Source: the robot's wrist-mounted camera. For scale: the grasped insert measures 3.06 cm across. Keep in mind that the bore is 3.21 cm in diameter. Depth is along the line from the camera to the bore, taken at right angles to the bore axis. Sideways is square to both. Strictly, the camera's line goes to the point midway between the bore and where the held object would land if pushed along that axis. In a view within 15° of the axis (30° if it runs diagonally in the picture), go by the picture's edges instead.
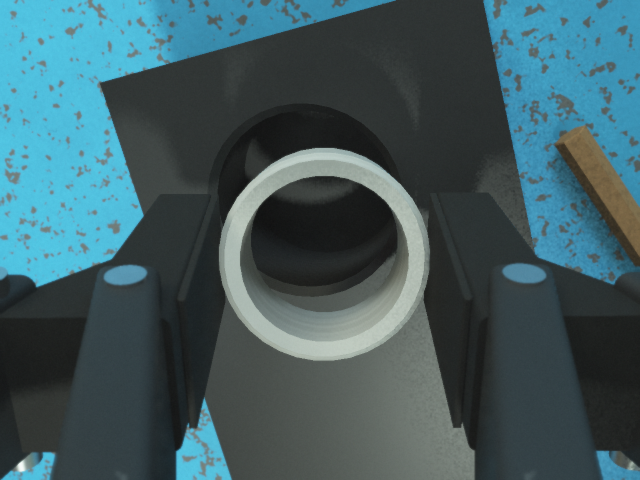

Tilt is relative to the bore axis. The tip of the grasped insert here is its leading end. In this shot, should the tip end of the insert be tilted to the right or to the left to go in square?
It should be tilted to the right.

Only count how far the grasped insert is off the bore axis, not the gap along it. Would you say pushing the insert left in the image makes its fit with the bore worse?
No

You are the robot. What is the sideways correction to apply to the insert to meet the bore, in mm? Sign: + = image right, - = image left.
-6.2 mm

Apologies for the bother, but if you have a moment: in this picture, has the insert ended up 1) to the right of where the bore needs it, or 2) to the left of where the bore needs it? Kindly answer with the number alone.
1

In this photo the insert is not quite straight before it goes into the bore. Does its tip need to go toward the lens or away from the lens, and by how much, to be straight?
Toward the lens, 12°

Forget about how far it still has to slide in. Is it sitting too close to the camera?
No
